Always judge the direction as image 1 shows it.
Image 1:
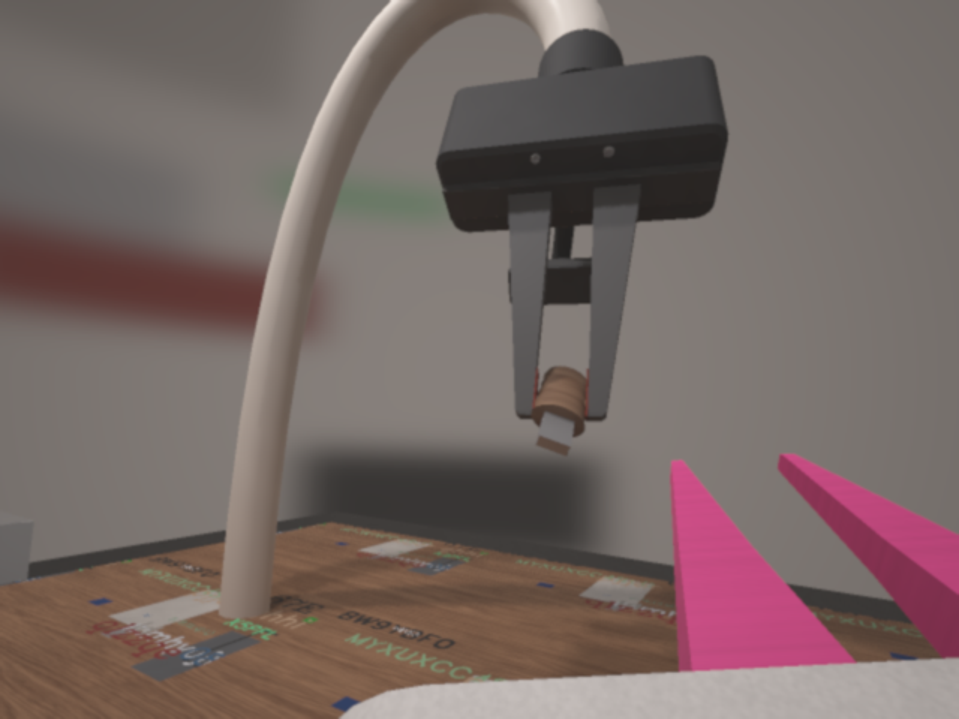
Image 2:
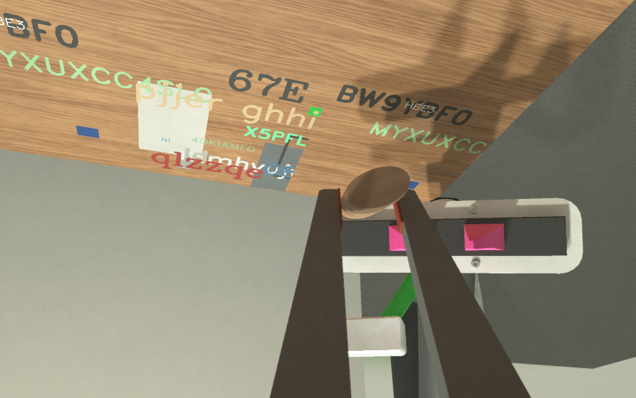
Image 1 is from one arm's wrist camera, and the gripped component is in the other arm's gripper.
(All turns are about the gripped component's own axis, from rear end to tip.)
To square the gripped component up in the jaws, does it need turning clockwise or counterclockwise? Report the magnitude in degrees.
Counterclockwise, 20 deg
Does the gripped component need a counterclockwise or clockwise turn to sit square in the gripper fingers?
Counterclockwise
